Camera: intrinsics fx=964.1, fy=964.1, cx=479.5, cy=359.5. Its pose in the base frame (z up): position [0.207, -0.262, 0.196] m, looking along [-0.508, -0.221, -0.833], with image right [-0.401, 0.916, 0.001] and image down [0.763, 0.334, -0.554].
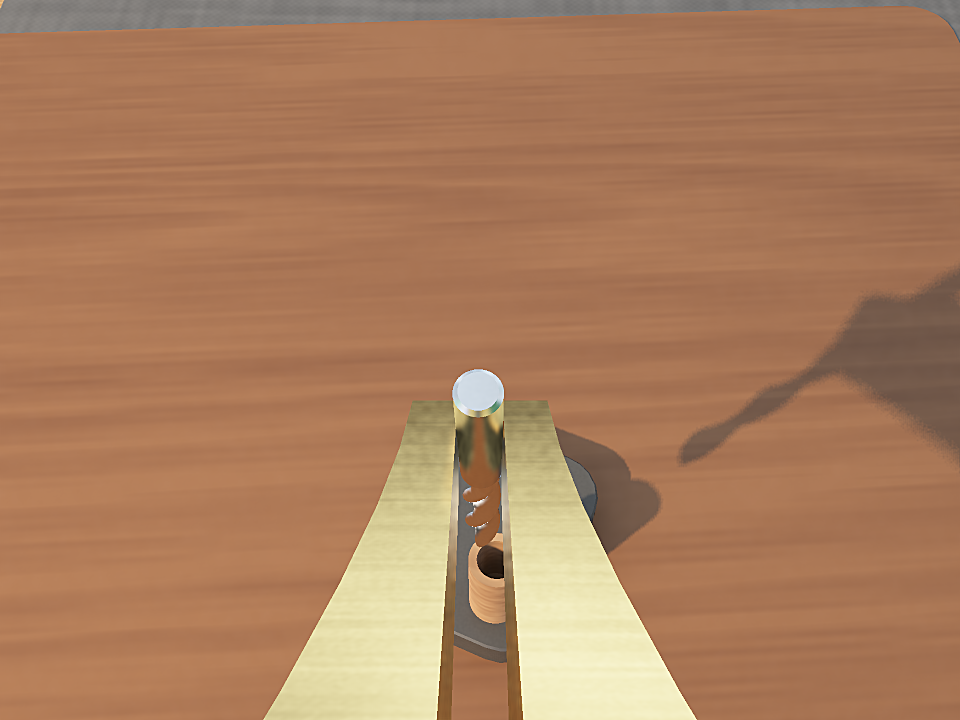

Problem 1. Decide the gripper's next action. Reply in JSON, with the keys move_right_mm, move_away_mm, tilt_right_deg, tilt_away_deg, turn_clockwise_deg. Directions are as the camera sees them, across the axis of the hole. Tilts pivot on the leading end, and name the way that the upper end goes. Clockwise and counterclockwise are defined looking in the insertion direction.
{"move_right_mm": 3.0, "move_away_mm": 0.1, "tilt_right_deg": 0, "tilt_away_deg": 10, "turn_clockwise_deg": 0}
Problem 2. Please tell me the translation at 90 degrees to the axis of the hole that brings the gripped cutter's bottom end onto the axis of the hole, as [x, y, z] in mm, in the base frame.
[-1.2, 2.8, 0.0]
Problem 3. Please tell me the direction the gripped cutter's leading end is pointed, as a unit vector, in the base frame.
[-0.16, -0.06, -0.99]
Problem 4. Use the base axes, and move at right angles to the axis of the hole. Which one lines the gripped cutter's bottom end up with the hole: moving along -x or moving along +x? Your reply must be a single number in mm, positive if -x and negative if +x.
1.2
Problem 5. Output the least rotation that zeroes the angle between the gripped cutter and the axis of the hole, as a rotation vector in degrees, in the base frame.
[3, -9, 0]
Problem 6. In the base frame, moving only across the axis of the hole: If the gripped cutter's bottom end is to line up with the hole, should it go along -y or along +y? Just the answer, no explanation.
+y
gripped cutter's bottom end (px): (483, 531)
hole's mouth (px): (496, 559)
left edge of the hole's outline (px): (476, 559)
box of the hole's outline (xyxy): [476, 540, 516, 579]
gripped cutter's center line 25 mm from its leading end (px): (481, 497)
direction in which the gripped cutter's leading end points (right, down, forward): [0.01, 0.40, 0.91]
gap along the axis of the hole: 15.1 mm
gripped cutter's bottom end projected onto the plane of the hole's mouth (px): (482, 559)
